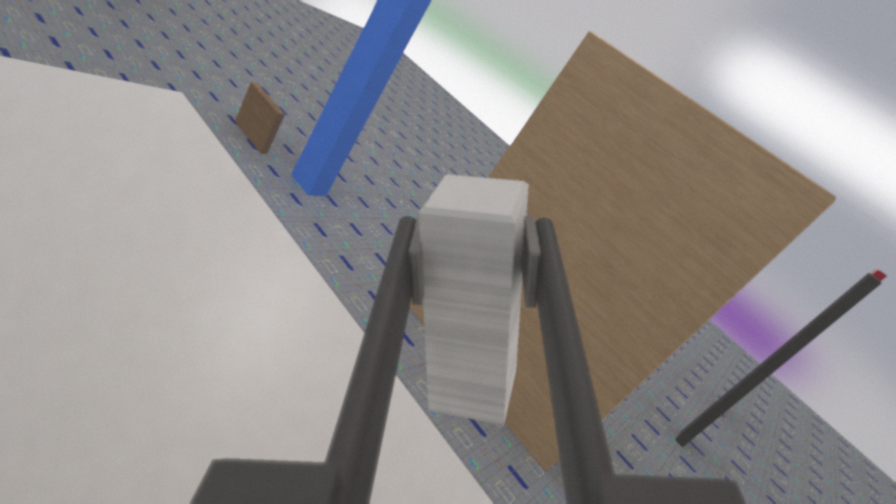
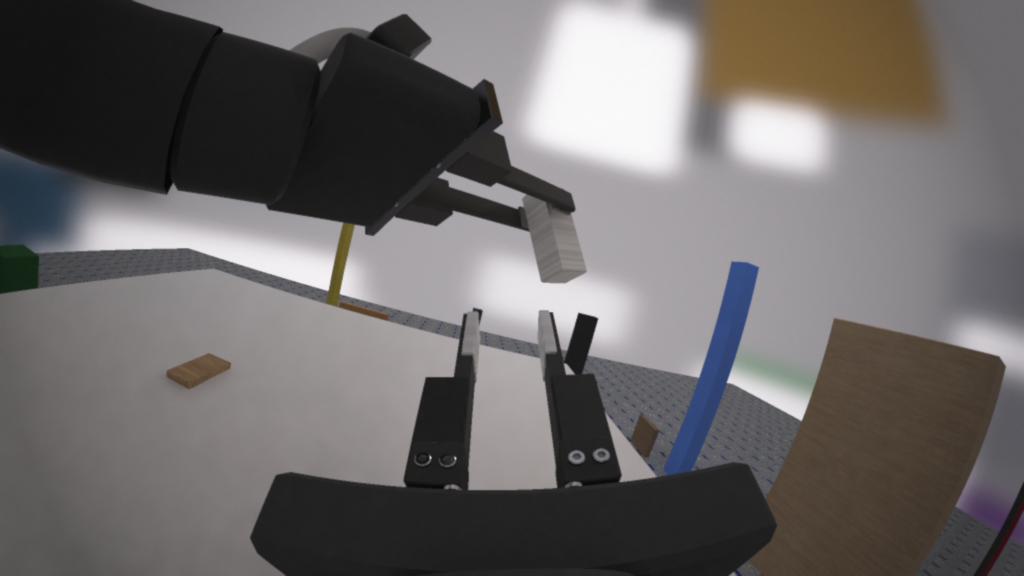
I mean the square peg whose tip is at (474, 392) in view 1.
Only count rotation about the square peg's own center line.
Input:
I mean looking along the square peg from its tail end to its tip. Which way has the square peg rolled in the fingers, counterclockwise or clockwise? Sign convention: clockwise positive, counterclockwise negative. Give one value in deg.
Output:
12
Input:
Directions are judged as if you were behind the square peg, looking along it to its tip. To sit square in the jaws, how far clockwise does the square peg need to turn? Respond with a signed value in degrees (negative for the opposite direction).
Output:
-12
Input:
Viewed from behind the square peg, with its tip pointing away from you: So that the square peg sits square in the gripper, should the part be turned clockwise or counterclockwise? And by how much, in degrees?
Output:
counterclockwise, 12°
